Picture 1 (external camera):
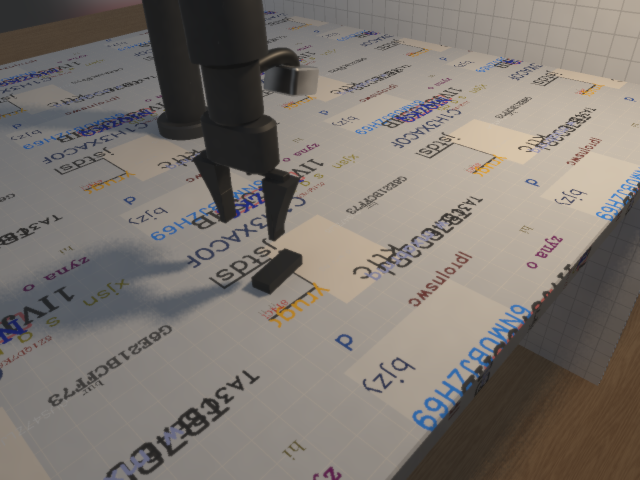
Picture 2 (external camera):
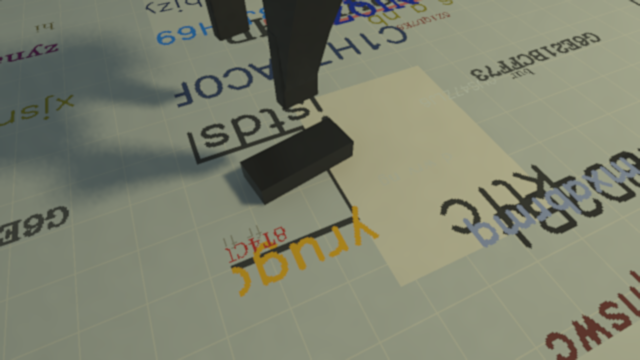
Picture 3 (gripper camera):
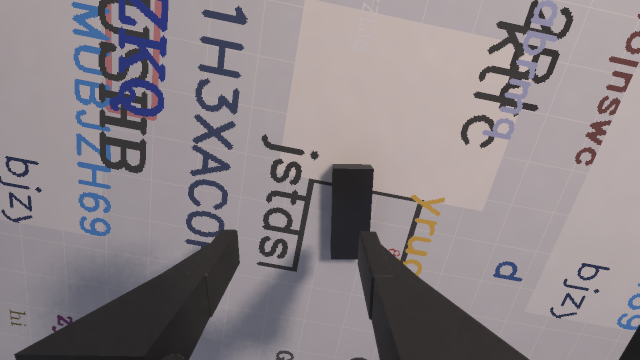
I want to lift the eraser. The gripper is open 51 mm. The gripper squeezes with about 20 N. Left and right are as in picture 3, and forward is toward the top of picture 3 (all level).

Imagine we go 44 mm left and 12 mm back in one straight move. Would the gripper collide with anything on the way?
No.
